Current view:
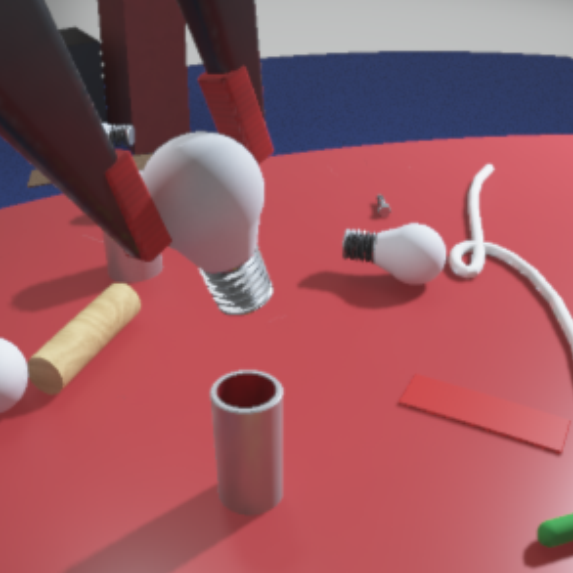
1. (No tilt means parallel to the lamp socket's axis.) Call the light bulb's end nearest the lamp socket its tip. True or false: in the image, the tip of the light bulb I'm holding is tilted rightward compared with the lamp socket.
True

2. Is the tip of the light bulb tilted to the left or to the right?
The tip is tilted to the right.

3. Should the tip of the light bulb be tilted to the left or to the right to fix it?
The tip should be tilted to the left.

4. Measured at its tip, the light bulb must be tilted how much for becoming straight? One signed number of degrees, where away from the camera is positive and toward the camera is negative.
-11°

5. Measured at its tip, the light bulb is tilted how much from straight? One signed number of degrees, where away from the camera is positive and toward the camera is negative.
+11°

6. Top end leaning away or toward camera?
toward
